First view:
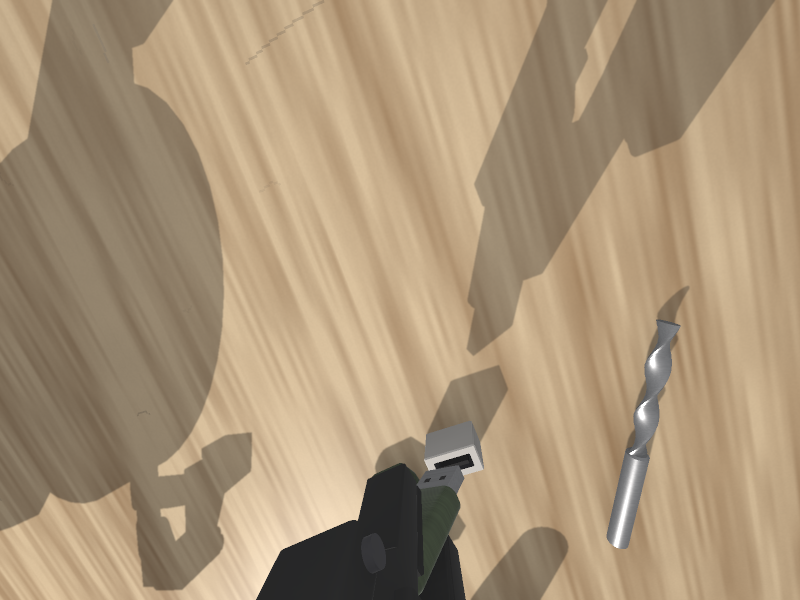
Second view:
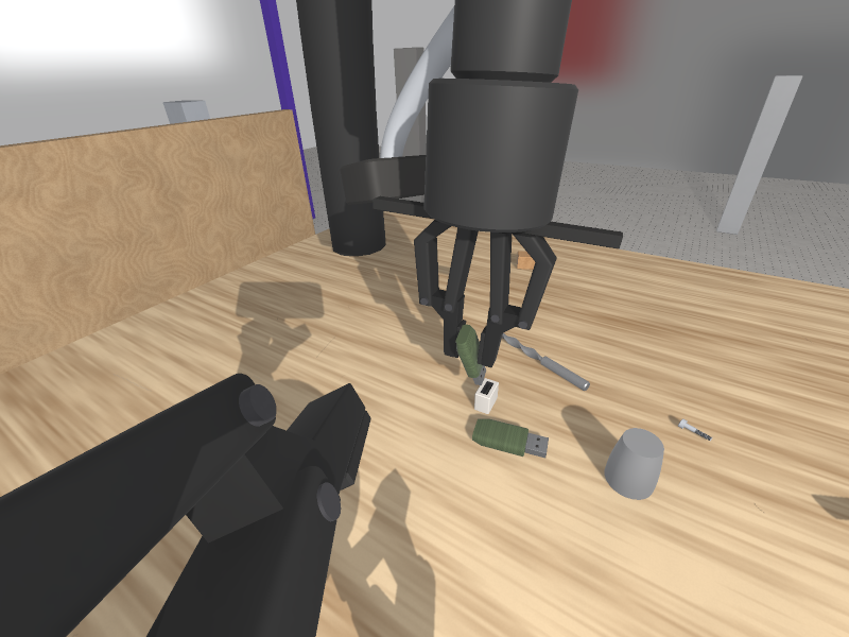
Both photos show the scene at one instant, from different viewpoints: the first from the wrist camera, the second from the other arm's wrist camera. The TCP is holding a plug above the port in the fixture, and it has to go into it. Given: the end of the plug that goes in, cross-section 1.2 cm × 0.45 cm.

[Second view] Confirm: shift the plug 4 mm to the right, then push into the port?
No. Swing the plug's back end 15° to the right and 14° away from the viewer, pivoting on its tip. Turn it 5° clockwise, as seen from its back end. Then make that move, and guide it straight in.
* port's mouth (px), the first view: [454, 464]
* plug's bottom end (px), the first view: [444, 474]
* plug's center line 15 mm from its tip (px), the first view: [425, 507]
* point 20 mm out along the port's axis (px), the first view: [456, 513]
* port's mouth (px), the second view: [487, 387]
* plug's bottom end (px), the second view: [480, 377]
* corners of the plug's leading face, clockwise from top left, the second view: [480, 369], [486, 370], [481, 385], [475, 384]
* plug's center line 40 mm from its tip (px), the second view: [464, 337]
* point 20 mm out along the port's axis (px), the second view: [488, 364]
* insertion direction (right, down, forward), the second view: [0.03, 0.84, 0.54]
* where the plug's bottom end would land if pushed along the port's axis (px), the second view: [480, 387]
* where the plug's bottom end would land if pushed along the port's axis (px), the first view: [444, 456]

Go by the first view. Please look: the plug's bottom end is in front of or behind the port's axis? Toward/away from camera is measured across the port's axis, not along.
in front

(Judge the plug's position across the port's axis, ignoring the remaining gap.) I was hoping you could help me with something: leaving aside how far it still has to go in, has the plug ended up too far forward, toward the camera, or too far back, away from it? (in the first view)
forward

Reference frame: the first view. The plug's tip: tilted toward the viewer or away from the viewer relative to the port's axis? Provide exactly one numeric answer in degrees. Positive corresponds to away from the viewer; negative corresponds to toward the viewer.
4

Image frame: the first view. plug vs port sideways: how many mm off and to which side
3 mm, left

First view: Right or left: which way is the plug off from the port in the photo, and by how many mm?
Left, 3 mm
